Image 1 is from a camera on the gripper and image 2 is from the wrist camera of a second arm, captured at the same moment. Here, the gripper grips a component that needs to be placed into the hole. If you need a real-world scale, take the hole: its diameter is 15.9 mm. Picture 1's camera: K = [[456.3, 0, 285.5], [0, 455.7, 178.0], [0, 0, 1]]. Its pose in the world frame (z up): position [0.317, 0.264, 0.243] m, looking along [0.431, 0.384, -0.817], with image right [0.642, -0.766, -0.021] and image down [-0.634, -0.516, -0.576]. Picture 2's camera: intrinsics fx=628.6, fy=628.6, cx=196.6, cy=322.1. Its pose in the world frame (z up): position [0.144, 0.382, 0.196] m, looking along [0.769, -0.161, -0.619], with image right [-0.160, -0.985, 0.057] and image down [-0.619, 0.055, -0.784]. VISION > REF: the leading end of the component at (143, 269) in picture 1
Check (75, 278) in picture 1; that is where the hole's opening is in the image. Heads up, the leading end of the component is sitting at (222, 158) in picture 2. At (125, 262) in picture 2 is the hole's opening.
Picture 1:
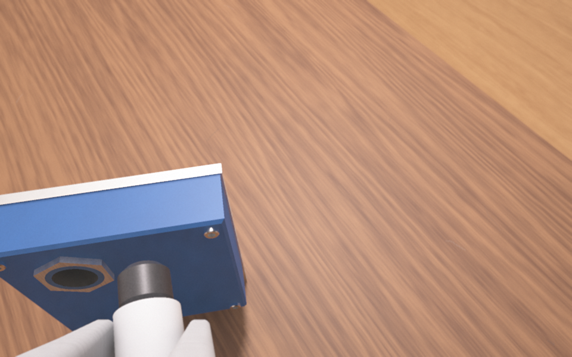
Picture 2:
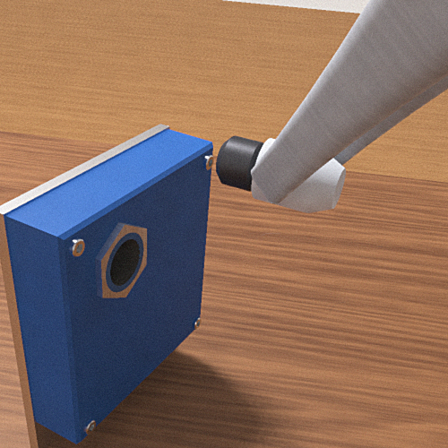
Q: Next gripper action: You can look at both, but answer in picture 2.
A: Swing the component's rear end 2.6° down in the image and 5.1° closer to the camera, pivoting on its tip. Move the component 41.6 mm down in the image and 12.9 mm closer to the camera. Then guide it straight in.
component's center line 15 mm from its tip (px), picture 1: (147, 315)
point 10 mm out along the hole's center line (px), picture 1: (72, 303)
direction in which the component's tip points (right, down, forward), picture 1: [-0.26, -0.79, 0.55]
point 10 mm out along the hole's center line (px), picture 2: (150, 272)
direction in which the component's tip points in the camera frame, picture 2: [-0.90, -0.32, 0.30]
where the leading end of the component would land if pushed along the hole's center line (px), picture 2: (184, 146)
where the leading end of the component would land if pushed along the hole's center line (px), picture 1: (144, 227)
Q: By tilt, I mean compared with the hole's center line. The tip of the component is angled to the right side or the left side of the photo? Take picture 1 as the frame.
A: It is angled to the left side.
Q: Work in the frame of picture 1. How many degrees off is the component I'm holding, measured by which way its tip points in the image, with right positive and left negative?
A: -5.5°
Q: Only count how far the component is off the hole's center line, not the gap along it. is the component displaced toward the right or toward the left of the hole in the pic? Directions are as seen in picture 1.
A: toward the right
